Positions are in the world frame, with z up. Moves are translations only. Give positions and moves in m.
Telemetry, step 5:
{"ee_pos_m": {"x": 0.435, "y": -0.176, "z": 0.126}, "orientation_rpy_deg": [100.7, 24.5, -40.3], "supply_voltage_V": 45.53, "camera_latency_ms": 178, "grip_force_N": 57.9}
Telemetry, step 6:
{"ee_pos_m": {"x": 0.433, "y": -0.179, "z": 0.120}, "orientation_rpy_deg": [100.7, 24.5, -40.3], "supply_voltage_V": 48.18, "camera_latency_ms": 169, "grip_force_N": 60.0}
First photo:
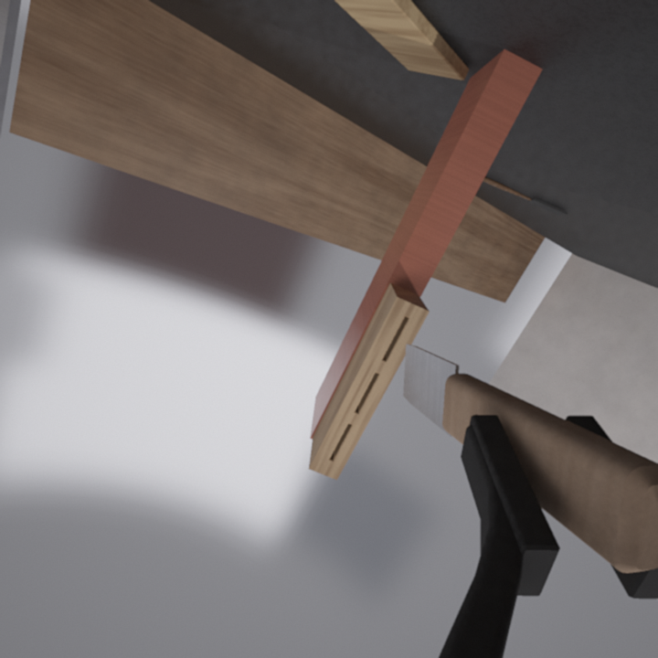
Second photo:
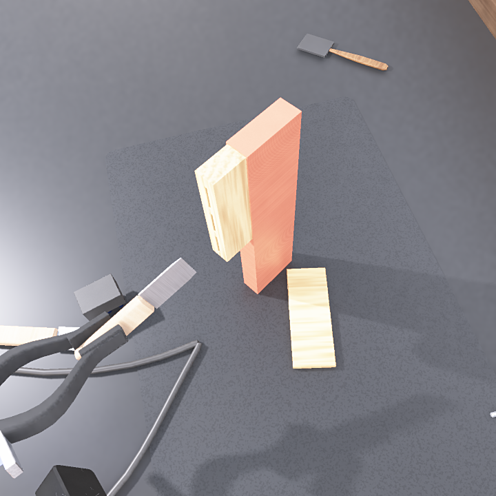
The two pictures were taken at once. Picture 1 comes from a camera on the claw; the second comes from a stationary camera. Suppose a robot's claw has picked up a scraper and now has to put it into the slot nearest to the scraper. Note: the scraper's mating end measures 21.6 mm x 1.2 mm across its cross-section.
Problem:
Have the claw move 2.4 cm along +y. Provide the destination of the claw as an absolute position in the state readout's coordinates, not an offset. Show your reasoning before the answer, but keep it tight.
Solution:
Now at {"x": 0.433, "y": -0.179, "z": 0.120}
Move by {"x": 0.000, "y": 0.024, "z": 0.000}
x: 0.433 + 0.000 = 0.433
y: -0.179 + 0.024 = -0.155
z: 0.120 + 0.000 = 0.120
So: {"x": 0.433, "y": -0.155, "z": 0.120}
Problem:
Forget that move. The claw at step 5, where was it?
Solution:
{"x": 0.435, "y": -0.176, "z": 0.126}
